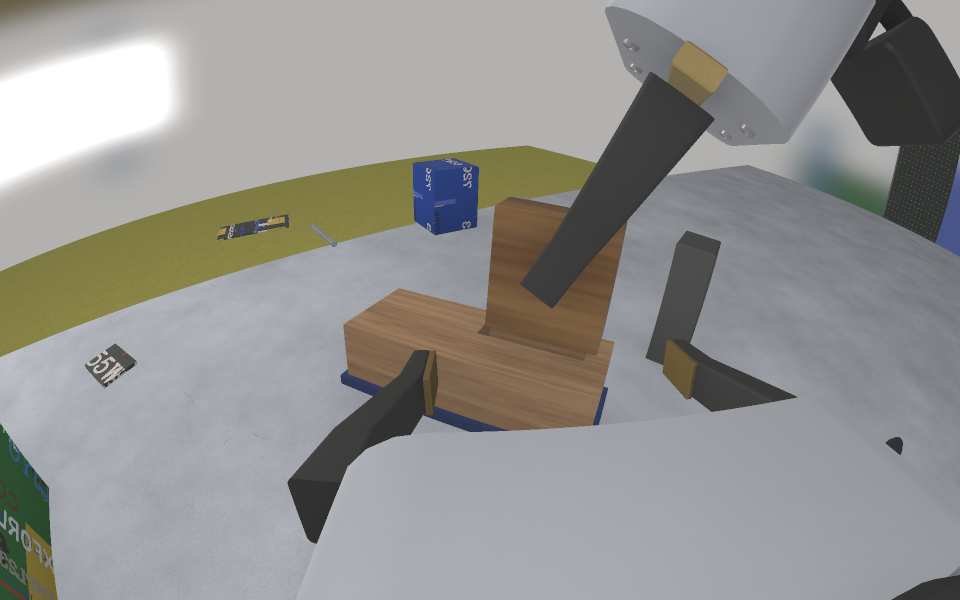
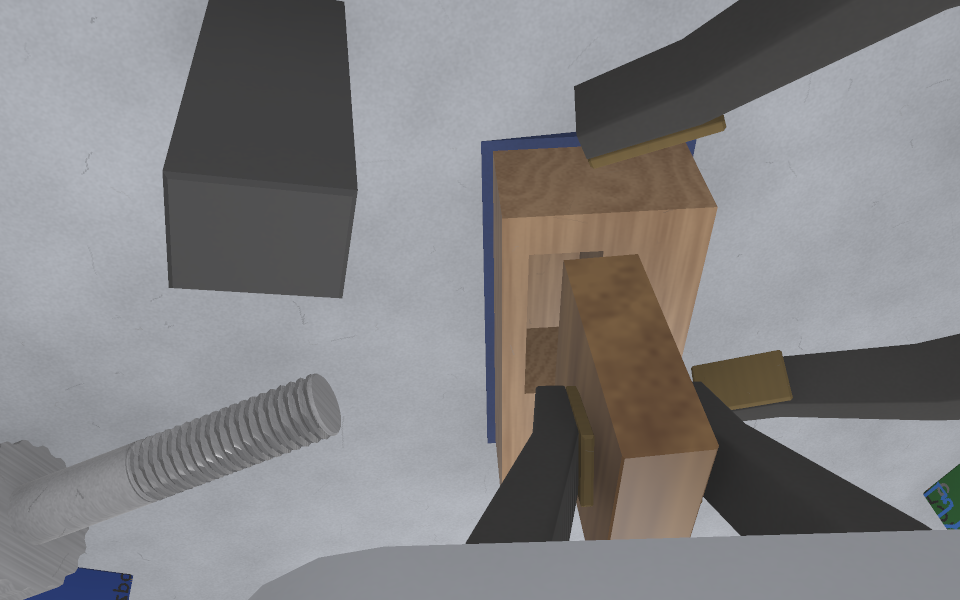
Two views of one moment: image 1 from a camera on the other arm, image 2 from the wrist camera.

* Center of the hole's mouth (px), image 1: (534, 338)
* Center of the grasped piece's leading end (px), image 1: (544, 331)
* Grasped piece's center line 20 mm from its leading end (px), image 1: (552, 282)
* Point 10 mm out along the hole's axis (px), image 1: (538, 315)
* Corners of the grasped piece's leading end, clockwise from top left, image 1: (498, 309), (602, 336), (596, 356), (484, 326)
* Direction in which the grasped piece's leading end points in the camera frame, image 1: [-0.07, 0.88, 0.47]
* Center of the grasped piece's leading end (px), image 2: (591, 334)
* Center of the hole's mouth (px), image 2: (560, 328)
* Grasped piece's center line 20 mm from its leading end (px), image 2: (614, 409)
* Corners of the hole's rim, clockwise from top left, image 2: (528, 255), (603, 250), (587, 390), (524, 393)
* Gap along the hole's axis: 7 mm
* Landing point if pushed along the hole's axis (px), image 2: (586, 312)
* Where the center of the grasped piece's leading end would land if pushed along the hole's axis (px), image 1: (542, 347)
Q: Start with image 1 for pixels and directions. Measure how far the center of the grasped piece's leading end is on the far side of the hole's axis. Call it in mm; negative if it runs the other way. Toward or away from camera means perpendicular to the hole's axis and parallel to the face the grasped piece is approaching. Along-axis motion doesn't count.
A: -6
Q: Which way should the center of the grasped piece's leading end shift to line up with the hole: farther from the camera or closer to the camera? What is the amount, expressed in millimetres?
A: 6 mm farther
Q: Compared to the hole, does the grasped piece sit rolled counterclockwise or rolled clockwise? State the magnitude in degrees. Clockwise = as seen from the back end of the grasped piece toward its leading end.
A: 0 degrees
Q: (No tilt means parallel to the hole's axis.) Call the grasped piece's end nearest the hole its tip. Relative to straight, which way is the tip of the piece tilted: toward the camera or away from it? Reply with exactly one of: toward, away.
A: away
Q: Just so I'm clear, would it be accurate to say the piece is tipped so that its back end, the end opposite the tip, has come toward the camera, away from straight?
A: Yes
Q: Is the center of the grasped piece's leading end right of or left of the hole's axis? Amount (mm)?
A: 3 mm right
